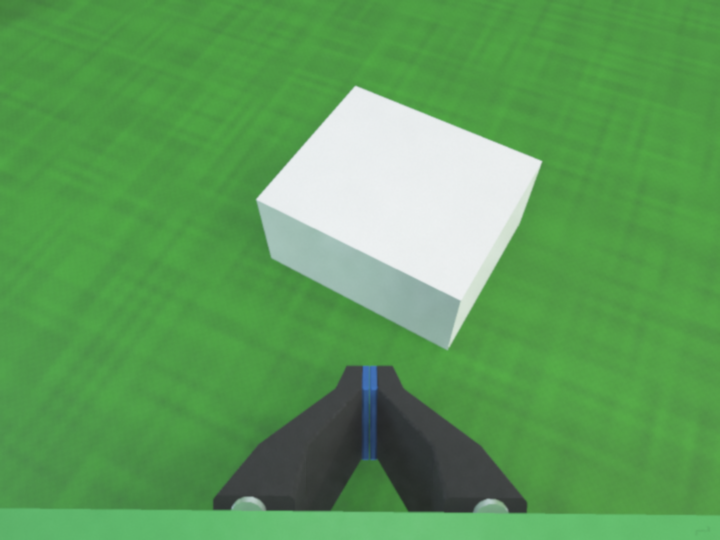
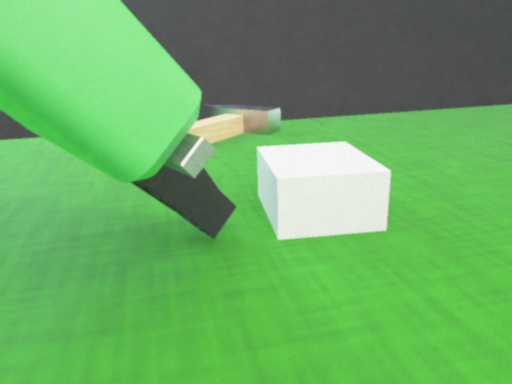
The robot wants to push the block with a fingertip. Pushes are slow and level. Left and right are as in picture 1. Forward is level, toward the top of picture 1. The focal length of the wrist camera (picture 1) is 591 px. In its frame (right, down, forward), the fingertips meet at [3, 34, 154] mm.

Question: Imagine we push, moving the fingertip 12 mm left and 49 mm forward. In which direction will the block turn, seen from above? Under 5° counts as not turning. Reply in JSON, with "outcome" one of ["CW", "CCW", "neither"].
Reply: {"outcome": "CW"}

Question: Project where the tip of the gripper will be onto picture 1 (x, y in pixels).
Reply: [329, 245]

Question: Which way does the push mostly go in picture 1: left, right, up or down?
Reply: up

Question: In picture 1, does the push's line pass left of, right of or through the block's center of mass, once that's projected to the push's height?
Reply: Left of it
